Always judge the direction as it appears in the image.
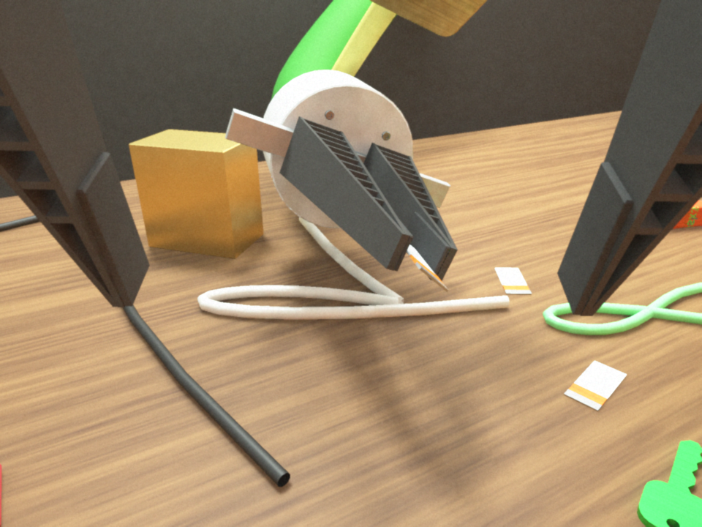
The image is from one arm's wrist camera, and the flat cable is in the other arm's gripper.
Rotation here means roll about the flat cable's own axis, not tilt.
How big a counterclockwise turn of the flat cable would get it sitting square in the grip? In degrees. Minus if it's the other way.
22
